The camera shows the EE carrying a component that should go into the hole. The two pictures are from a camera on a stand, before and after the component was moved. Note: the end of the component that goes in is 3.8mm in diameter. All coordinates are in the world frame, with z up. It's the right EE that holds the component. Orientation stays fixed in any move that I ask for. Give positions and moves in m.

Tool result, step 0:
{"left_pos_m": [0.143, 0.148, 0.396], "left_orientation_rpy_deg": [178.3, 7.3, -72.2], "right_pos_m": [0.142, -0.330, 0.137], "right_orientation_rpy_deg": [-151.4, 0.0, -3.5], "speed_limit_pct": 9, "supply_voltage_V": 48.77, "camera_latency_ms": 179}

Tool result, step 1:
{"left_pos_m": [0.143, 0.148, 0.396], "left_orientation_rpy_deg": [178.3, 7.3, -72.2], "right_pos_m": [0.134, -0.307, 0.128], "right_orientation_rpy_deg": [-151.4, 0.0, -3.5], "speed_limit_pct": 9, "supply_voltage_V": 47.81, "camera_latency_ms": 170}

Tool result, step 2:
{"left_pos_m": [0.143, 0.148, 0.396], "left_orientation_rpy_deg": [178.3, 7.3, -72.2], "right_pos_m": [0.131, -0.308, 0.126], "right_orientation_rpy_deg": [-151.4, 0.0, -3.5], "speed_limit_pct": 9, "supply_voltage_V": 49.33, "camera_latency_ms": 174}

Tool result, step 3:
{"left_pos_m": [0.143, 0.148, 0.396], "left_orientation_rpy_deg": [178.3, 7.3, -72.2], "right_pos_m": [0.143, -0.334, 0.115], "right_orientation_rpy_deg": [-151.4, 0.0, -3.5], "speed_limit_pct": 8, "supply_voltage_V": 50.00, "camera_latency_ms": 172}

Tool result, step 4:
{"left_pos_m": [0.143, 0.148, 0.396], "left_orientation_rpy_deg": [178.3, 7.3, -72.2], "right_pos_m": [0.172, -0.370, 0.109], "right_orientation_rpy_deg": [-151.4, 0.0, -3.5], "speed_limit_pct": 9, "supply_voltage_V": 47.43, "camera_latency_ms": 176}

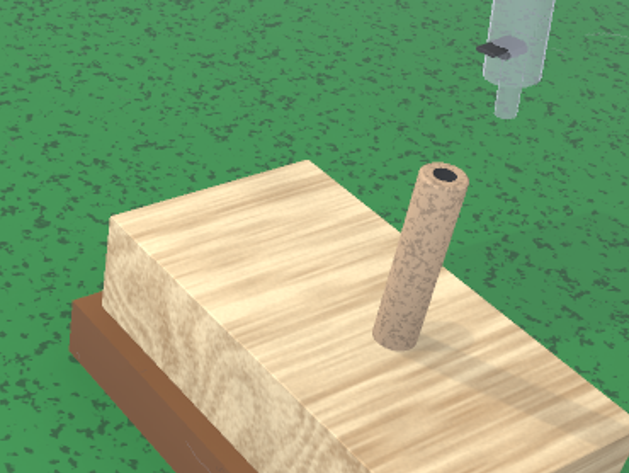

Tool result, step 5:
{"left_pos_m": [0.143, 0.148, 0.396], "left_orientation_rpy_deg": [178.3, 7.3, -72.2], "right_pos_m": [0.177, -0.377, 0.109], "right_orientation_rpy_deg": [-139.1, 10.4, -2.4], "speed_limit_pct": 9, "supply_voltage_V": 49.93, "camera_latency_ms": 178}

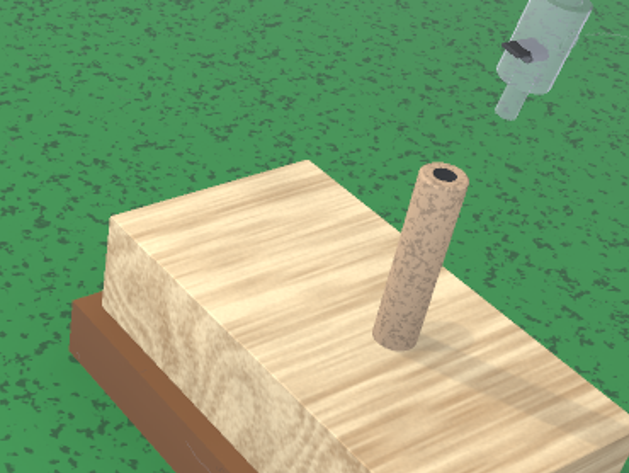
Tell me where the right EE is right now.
[0.177, -0.377, 0.109]
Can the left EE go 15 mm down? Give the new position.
[0.143, 0.148, 0.381]
